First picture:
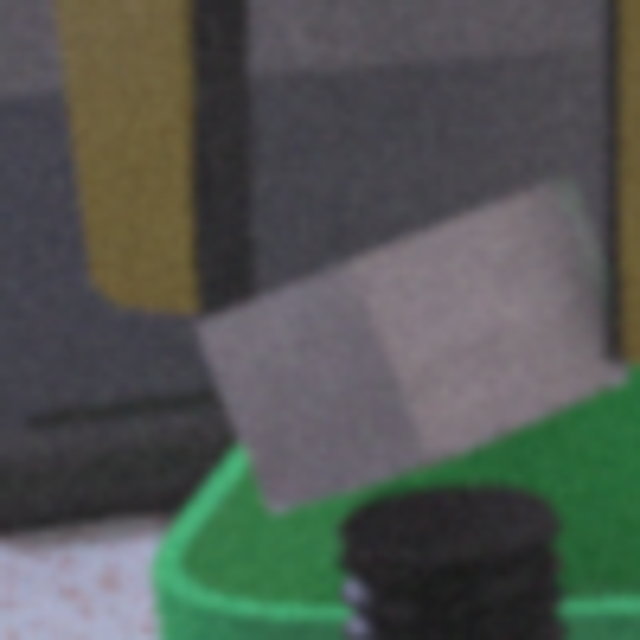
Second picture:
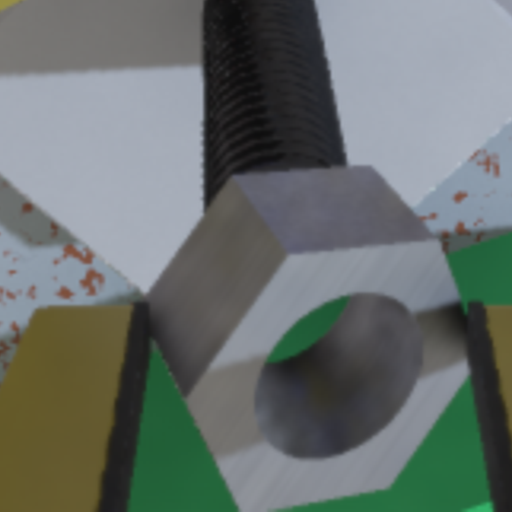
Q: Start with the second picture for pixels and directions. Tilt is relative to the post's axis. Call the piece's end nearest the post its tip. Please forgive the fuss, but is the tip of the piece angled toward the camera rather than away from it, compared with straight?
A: Yes
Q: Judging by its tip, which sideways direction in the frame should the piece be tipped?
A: Right
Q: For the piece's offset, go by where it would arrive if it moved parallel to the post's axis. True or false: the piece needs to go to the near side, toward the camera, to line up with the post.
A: True
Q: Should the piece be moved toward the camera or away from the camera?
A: toward the camera
